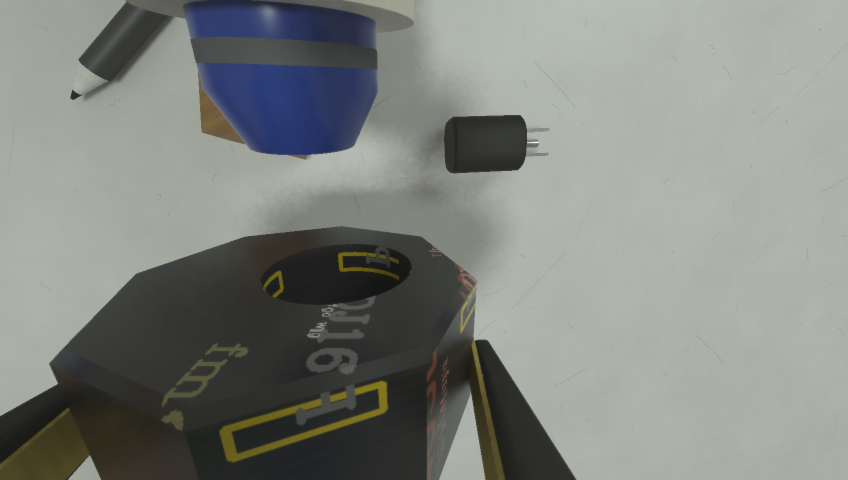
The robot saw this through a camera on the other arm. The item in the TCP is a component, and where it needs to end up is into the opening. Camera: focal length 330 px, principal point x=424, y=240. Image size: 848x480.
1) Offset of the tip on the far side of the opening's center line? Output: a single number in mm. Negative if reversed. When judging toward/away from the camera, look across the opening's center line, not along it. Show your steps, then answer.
Tip at x=304, y=144, opening at x=339, y=268
Gap along the axis ≈ 26.4 mm
Pushed straight in, it lands at x=317, y=264
Its miss has a component of 6.0 px to the far side
Scale that way ≈ 1.7 px/mm
Offset = 6.0 / 1.7 = 3.5 mm
Answer: +3.5

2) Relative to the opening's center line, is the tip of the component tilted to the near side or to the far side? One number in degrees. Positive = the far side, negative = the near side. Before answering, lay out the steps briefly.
If it were straight, the component would be seen about 87° from end-on
It's seen about 80° from end-on
Its tail end leans 87 - 80 = 7° to the near side, so its tip points to the far side
Answer: +7

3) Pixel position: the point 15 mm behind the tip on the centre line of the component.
x=293, y=60

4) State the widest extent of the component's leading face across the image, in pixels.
106

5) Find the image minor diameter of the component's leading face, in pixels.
19

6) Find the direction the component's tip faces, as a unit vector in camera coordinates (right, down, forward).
[-0.03, 0.90, 0.44]

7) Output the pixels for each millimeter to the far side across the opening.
1.8
